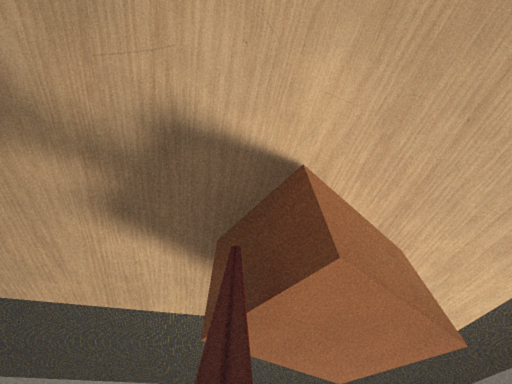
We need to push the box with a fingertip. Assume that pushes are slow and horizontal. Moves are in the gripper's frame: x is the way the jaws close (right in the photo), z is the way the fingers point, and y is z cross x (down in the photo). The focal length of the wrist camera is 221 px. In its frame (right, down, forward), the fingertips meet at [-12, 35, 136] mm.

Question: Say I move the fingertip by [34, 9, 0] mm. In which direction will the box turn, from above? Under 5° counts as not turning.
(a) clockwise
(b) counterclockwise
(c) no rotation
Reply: a

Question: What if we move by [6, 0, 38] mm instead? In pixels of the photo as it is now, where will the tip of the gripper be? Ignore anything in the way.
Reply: [247, 209]

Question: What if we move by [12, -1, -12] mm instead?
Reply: [255, 265]

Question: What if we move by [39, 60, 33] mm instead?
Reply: [285, 263]

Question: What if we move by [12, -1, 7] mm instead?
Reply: [255, 239]

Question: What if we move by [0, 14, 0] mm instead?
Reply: [237, 263]

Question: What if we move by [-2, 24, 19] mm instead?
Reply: [235, 250]

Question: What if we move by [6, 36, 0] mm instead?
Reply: [246, 282]
